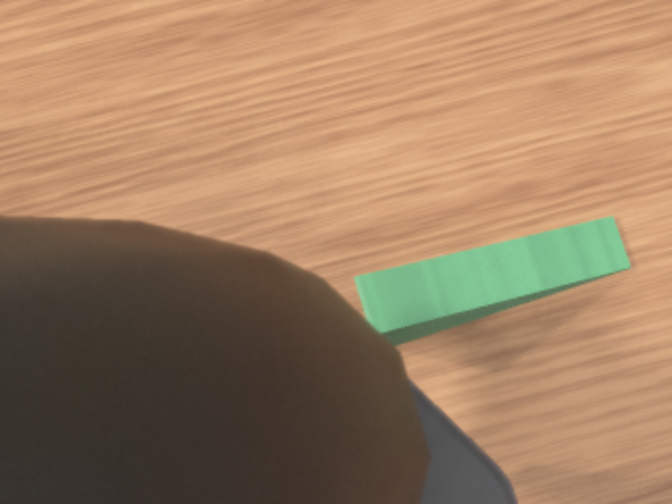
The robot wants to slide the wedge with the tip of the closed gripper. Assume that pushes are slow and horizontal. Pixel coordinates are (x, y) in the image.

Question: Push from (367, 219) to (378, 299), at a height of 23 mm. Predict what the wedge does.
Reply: It slides, and turns counterclockwise by about 20° (seen from above).
